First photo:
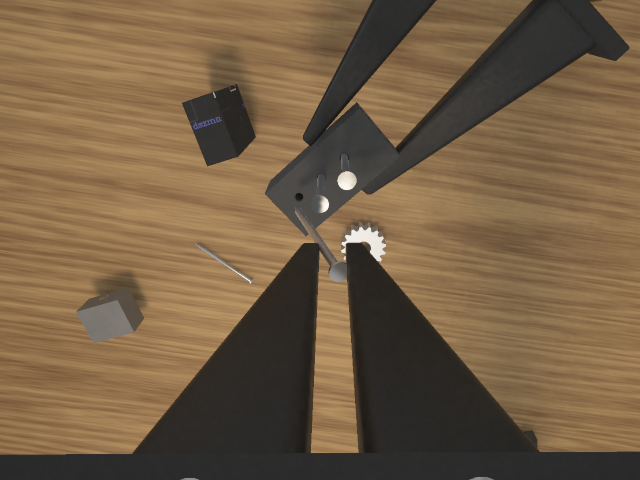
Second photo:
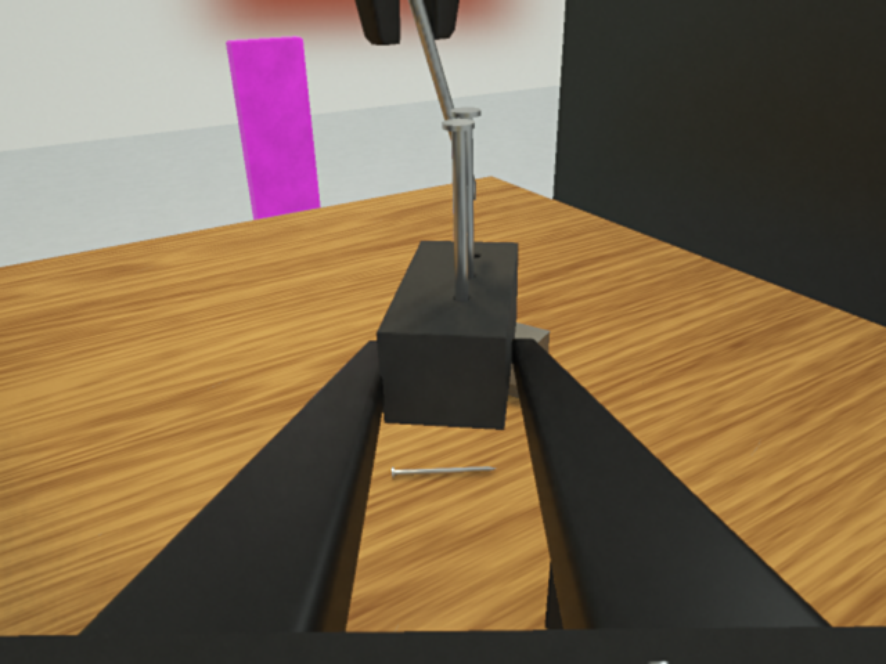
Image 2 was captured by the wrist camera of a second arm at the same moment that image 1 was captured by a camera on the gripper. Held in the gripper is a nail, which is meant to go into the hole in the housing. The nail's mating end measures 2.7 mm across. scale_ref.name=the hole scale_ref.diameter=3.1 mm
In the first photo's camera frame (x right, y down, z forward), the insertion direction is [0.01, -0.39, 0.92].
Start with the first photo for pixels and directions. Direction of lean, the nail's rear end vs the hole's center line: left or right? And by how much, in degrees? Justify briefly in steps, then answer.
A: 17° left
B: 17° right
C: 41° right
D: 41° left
Tip at (295, 207)
50 mm back along its center line: (336, 268)
If it were straight, that would be at (284, 262)
The difference has a component of 53.2 px right
At about 3.58 px/mm, that's 53.2 / 3.58 = 14.9 mm
Its rear end leans asin(14.9 / 50) = 17° that way, so its tip points left
Final answer: B

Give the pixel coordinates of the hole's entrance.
(299, 197)

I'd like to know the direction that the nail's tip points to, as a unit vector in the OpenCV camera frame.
[-0.28, -0.43, 0.86]

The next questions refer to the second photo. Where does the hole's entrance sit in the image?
(473, 255)

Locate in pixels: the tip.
(475, 200)

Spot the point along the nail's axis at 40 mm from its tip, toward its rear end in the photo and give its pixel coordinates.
(419, 13)

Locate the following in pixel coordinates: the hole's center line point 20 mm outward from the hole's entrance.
(472, 169)

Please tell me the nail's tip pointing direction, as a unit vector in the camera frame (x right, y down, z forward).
[0.28, 0.76, 0.59]

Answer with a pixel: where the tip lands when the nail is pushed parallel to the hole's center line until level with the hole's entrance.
(475, 254)

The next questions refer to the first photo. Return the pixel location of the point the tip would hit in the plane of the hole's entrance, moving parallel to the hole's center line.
(297, 196)

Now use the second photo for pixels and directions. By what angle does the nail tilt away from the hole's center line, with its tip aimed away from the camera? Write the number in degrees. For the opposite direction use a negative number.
+9

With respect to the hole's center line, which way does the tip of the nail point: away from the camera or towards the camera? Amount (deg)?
Away, 9°
